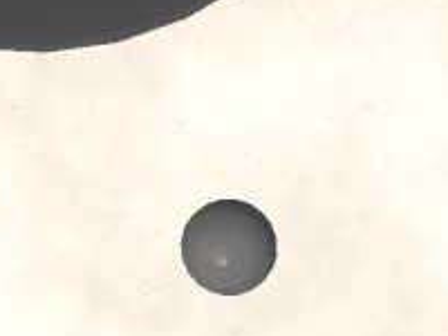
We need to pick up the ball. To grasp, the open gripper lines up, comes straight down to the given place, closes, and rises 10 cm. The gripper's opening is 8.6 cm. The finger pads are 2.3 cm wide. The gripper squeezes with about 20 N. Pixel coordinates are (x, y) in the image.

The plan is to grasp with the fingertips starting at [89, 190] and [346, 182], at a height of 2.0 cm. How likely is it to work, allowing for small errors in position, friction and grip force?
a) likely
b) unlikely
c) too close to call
c
